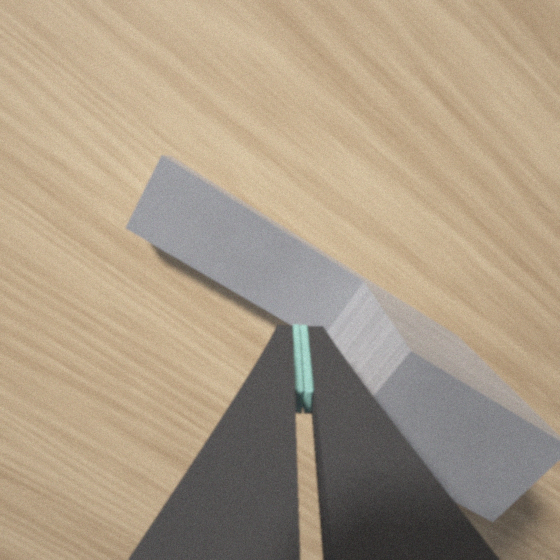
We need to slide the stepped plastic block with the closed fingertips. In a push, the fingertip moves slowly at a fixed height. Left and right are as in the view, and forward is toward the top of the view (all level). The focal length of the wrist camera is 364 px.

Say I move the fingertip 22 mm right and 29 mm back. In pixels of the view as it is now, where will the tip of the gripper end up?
[369, 421]

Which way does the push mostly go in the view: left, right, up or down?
down

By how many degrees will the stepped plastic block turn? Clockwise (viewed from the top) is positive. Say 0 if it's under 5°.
-10

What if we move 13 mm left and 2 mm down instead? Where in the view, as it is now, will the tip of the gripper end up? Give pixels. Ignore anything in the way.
[255, 330]

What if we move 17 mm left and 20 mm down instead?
[246, 308]

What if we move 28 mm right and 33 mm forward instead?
[408, 216]

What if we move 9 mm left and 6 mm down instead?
[269, 325]

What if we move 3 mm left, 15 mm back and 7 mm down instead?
[287, 366]

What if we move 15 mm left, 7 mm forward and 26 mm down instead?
[253, 282]
